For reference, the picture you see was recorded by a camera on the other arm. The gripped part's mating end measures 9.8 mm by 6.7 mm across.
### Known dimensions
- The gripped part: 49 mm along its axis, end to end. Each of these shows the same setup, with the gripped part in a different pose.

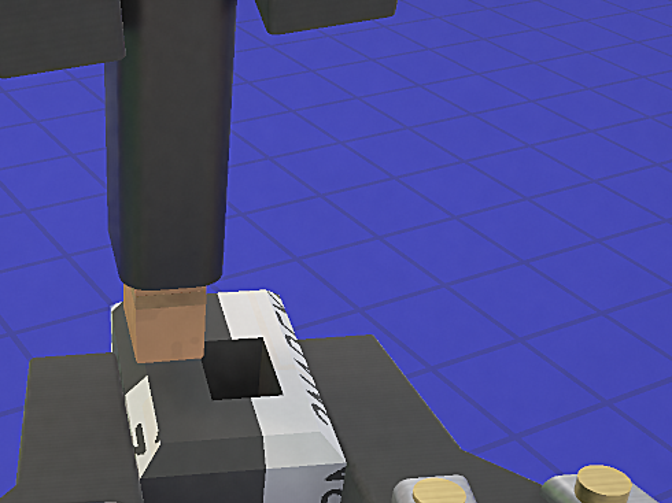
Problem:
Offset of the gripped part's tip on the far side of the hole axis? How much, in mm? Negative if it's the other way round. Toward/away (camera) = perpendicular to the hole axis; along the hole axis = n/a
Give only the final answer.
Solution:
-1.4
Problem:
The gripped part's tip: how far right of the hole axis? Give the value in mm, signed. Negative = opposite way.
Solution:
-8.0
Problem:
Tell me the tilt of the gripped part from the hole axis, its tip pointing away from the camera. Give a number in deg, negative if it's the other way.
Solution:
0.0
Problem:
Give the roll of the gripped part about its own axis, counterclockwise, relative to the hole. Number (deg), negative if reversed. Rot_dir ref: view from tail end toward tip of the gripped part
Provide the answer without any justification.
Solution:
1.4
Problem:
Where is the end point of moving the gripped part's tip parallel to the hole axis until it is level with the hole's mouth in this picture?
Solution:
(161, 372)
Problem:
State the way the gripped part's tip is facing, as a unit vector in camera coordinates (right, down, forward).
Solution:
[0.01, 0.78, 0.62]
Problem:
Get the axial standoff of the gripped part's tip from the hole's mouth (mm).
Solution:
4.9

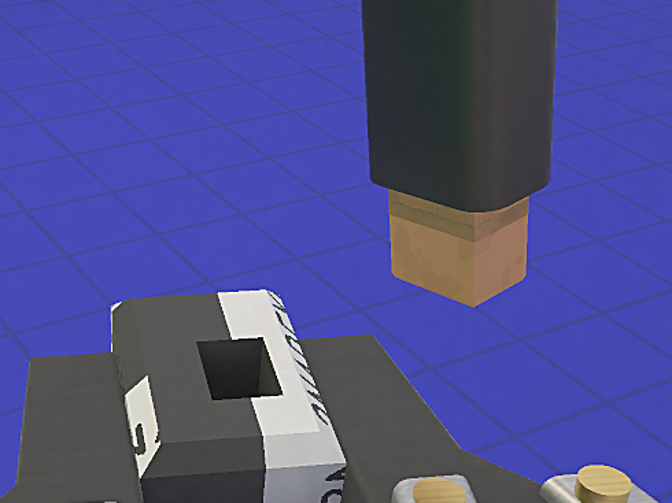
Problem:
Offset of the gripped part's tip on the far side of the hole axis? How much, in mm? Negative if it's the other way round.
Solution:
-1.7
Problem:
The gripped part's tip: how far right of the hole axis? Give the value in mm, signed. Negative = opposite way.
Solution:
19.8
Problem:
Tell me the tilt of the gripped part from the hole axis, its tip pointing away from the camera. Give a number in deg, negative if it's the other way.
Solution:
-2.5
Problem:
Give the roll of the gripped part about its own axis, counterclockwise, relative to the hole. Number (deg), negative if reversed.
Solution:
28.4
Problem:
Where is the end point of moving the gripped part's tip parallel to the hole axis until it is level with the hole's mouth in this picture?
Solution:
(431, 401)
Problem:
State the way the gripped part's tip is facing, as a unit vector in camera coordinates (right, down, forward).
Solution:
[0.17, 0.82, 0.55]
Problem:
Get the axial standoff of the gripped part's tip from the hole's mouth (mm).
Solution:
14.4

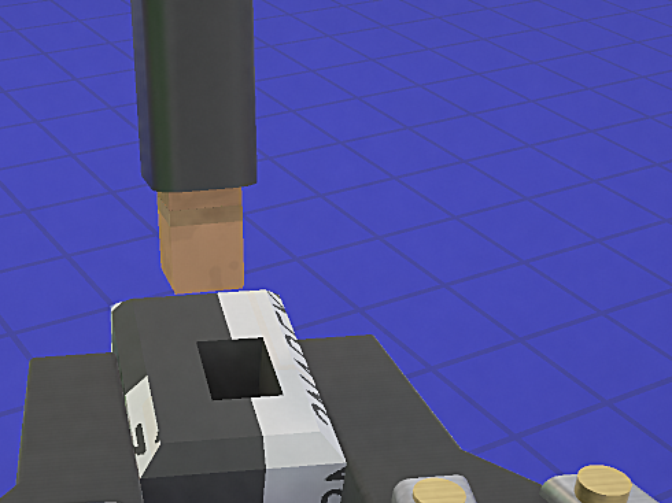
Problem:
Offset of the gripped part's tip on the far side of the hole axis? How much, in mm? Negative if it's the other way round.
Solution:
-1.2
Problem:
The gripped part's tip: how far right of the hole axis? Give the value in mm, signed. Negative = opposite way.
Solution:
-4.2
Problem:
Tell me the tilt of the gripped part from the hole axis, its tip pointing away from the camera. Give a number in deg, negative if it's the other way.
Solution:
-17.3
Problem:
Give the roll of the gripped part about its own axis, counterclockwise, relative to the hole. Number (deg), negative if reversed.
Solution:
0.0
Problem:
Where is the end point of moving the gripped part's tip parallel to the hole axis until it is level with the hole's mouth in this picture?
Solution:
(197, 372)
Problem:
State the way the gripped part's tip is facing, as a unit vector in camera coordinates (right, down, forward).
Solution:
[0.07, 0.93, 0.35]
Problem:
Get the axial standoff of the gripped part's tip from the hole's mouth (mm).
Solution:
11.2
